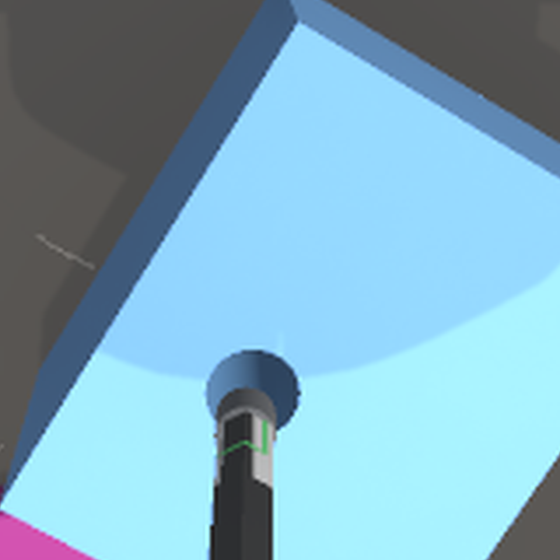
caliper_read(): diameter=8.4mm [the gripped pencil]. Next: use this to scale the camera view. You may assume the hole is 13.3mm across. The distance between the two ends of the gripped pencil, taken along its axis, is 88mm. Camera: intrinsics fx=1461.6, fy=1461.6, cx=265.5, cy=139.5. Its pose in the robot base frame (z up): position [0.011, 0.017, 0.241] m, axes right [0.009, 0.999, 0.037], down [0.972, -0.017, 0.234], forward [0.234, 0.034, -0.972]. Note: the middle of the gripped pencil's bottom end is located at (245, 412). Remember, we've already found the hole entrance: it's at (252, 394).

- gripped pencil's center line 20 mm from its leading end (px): (243, 477)
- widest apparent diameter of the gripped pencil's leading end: 45 px
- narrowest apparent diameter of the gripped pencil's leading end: 42 px
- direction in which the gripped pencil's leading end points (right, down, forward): [0.00, -0.23, 0.97]
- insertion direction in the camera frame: [-0.04, -0.23, 0.97]
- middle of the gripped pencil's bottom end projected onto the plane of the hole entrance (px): (245, 411)
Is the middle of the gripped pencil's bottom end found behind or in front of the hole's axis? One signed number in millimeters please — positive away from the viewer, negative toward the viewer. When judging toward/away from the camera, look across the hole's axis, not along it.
2.6
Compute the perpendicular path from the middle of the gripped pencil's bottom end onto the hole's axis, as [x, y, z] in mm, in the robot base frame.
[-2.6, 1.0, 0.0]
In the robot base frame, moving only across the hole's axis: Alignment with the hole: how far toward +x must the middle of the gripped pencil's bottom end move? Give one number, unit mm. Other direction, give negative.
-2.6
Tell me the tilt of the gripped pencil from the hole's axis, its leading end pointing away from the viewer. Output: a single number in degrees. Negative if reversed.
0
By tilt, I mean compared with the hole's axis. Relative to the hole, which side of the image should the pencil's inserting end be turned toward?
Left
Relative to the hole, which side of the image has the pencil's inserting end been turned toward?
Right
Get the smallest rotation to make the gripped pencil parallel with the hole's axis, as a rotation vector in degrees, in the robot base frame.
[-2, 0, 0]
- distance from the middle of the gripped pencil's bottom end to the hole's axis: 2.8 mm
